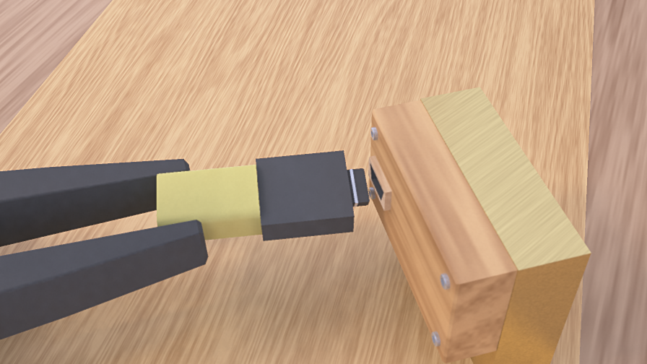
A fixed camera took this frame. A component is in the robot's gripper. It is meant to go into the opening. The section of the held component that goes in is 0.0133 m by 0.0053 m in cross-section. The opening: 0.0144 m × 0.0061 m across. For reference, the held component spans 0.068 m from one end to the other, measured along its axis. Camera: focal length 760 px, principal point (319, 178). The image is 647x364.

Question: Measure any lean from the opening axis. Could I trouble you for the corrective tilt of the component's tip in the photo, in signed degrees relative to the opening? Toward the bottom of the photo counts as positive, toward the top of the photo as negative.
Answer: -6.3°
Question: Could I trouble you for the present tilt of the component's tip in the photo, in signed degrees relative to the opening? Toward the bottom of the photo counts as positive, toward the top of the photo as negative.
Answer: +6.3°
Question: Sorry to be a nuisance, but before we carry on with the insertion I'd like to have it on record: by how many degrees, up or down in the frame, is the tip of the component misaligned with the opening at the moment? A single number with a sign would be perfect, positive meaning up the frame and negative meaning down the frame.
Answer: -6.3°
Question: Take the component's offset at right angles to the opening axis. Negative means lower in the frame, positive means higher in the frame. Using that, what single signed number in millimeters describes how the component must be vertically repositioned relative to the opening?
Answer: +1 mm
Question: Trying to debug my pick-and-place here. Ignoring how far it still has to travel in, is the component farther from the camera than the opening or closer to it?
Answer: Farther
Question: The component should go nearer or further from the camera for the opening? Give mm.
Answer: Nearer, 6 mm.
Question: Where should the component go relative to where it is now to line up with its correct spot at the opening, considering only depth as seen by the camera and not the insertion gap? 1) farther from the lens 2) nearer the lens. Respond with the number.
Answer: 2
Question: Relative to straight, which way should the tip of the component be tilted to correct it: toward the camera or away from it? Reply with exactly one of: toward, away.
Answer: away
